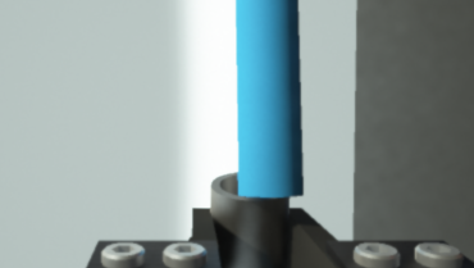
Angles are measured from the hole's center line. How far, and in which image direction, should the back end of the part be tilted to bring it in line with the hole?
3° to the right
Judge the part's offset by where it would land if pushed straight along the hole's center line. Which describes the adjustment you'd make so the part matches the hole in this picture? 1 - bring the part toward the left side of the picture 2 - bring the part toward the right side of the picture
1
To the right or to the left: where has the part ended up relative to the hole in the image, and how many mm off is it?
To the right, 3.7 mm
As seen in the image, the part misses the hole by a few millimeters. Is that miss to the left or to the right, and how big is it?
To the right, 3.7 mm
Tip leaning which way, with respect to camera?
Toward the camera.
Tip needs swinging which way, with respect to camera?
Away from the camera.
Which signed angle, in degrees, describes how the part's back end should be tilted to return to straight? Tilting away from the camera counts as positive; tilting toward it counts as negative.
-19°
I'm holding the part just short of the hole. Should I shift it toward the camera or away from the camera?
I should shift it away from the camera.
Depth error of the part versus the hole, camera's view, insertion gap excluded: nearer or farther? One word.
nearer
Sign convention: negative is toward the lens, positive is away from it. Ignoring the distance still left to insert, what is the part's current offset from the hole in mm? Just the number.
-9.2
